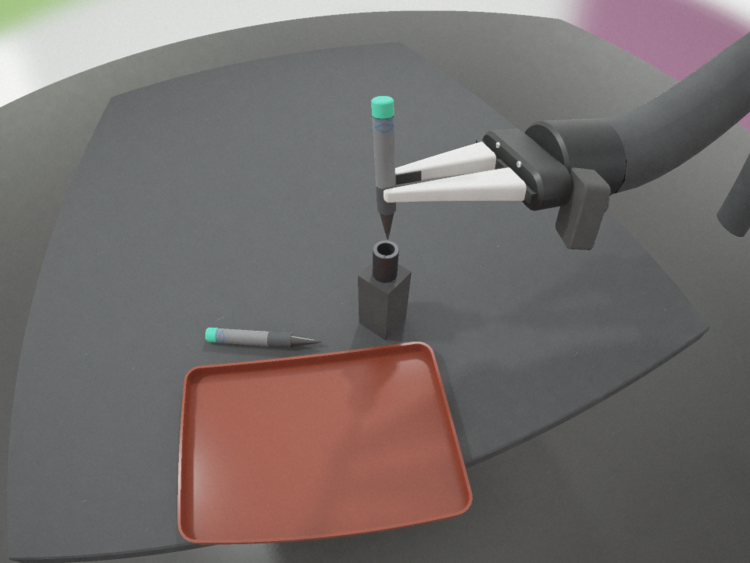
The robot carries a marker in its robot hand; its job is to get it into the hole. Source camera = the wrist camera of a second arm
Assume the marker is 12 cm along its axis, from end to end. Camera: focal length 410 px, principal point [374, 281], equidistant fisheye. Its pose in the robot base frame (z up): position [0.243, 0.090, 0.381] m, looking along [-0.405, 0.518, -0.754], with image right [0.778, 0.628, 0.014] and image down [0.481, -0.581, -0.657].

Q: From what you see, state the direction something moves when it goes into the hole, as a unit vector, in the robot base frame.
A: [0.00, 0.00, -1.00]

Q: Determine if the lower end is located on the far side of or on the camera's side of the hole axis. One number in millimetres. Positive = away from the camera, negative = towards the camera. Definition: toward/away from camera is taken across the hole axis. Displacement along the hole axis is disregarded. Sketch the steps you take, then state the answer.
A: Lower end at [387, 239], hole at [385, 249]
Gap along the axis ≈ 10.5 mm
Pushed straight in, it lands at [387, 248]
Its miss has a component of 0.9 px away from the camera
Scale that way ≈ 0.83 px/mm
Offset = 0.9 / 0.83 = 1.1 mm
Answer: 1.1

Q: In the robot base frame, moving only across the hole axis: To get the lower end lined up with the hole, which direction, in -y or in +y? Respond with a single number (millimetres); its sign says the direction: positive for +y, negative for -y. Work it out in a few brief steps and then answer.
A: Move right ≈ -1.1 mm, along [0.81, 0.59, 0.00]
Move away from the camera ≈ -1.1 mm, along [-0.59, 0.81, 0.00]
y: -1.1 × 0.59 + -1.1 × 0.81 = -1.5 mm
Answer: -1.5

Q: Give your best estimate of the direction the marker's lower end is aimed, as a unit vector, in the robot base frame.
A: [0.09, -0.01, -1.00]

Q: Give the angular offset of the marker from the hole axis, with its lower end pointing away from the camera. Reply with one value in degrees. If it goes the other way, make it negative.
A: -4

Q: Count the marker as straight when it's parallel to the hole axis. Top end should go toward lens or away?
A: toward
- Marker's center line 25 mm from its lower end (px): [386, 214]
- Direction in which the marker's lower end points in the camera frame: [0.05, 0.70, 0.71]
